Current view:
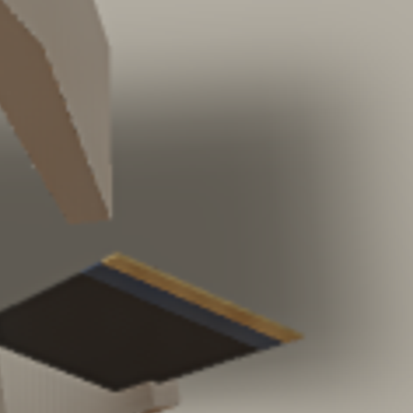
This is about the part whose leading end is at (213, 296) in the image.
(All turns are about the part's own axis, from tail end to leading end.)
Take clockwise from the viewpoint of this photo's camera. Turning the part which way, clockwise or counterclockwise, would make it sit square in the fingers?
Counterclockwise
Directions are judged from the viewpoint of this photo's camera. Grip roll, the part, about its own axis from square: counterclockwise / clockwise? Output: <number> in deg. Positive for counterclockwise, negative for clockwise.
-28
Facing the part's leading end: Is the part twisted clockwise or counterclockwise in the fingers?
Clockwise
